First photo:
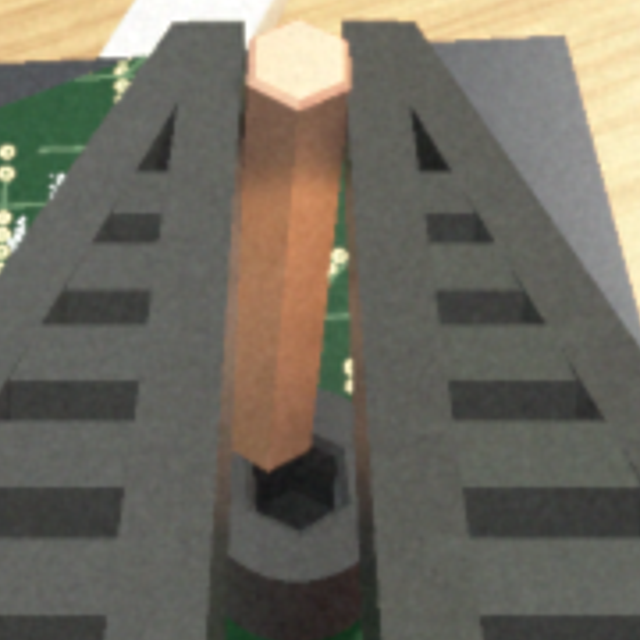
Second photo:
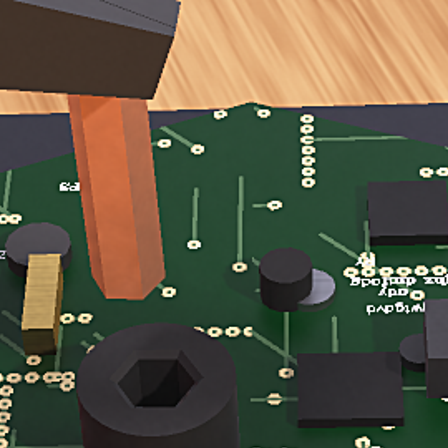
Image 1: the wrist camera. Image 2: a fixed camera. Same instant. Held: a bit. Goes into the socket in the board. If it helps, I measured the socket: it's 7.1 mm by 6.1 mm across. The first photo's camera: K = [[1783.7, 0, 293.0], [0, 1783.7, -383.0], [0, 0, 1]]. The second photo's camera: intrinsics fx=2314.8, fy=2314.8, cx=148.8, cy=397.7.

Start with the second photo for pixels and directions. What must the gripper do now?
Twist the bit 5 degrees counterclockwise, as seen from its rear end. Shift the bit 1.6 mm right and 2.5 mm closer to the camera. Then push it straight in.
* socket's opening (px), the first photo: [296, 478]
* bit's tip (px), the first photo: [267, 427]
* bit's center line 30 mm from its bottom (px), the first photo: [291, 146]
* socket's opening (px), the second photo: [156, 378]
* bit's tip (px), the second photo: [129, 279]
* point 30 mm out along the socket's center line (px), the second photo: [133, 116]
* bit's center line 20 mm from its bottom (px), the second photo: [107, 104]
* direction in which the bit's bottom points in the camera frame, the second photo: [0.08, 0.67, 0.73]
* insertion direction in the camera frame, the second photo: [0.06, 0.70, 0.71]
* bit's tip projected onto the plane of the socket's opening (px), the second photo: [136, 360]
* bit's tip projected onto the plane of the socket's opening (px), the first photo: [266, 506]
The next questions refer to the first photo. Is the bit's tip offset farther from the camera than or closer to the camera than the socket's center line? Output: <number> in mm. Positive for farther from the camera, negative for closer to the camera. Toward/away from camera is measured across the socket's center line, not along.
-2.1
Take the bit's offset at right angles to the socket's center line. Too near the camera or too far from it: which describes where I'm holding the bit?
Too near the camera.
